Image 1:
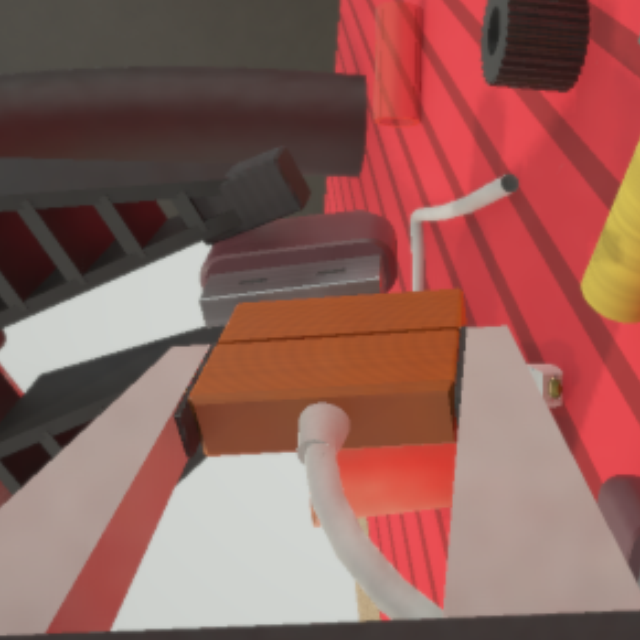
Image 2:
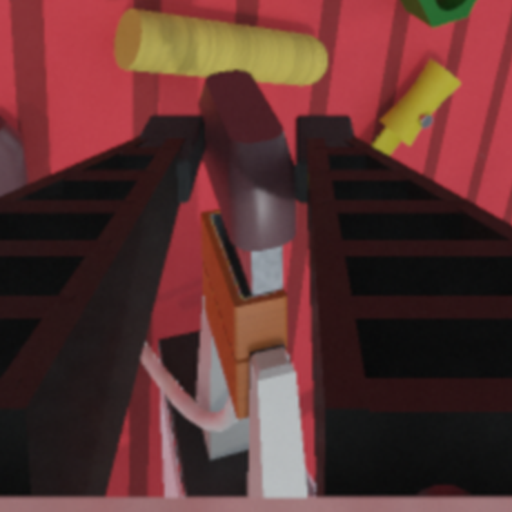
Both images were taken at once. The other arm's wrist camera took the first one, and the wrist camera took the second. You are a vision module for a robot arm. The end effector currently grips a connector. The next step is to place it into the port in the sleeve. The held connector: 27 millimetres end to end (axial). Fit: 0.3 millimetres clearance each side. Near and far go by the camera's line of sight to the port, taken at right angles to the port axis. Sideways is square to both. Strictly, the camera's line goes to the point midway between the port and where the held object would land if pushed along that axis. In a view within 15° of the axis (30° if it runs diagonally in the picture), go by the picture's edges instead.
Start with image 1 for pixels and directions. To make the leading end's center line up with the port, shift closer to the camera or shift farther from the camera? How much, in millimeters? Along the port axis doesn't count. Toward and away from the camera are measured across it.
6.3 mm closer
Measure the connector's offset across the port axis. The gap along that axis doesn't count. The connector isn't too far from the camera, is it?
Yes, it is.
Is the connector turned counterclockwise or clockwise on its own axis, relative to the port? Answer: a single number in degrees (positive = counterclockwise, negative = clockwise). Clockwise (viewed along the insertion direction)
-0.3
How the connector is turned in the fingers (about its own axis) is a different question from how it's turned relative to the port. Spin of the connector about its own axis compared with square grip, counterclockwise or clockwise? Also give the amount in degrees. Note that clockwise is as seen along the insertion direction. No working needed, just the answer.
17.6 deg counterclockwise
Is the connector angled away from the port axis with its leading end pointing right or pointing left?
Right
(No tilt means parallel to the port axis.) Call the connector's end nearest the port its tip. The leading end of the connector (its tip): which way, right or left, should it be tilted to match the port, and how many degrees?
Left, 4.2°
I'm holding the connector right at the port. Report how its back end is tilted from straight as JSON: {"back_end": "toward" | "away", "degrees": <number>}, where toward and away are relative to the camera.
{"back_end": "away", "degrees": 5.0}
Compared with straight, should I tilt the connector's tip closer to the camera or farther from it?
Farther from the camera.
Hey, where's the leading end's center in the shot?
(292, 303)
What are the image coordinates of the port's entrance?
(353, 324)
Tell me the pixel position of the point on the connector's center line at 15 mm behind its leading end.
(301, 264)
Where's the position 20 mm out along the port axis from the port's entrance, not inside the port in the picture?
(371, 262)
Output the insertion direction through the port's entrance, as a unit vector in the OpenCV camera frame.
[-0.03, 0.47, -0.88]
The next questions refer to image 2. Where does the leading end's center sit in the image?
(246, 236)
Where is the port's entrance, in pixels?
(239, 250)
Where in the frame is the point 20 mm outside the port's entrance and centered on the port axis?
(237, 157)
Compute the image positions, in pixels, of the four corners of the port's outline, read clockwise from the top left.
(210, 215), (236, 210), (274, 292), (242, 298)
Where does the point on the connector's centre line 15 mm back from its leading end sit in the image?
(244, 165)
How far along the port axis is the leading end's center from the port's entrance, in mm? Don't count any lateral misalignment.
10.1 mm
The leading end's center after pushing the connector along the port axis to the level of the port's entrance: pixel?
(247, 286)
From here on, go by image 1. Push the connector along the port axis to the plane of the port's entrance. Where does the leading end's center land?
(278, 336)
